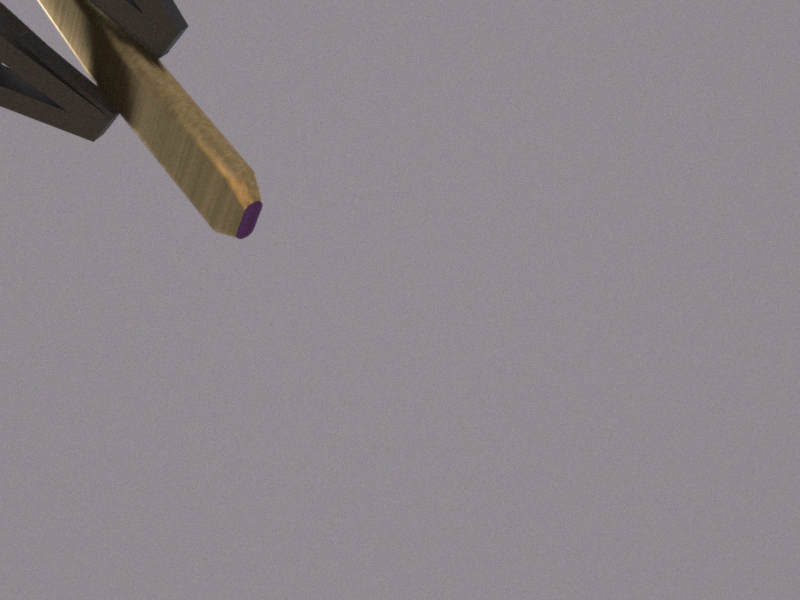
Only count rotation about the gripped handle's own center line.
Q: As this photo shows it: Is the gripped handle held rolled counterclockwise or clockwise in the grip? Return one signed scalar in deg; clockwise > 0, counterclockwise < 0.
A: -26
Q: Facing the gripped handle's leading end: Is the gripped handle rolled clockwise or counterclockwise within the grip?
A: counterclockwise
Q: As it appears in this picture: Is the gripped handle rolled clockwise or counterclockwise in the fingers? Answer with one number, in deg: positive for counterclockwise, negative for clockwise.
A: 26
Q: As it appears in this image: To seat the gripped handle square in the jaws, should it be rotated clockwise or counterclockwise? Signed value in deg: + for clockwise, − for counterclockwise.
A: 26
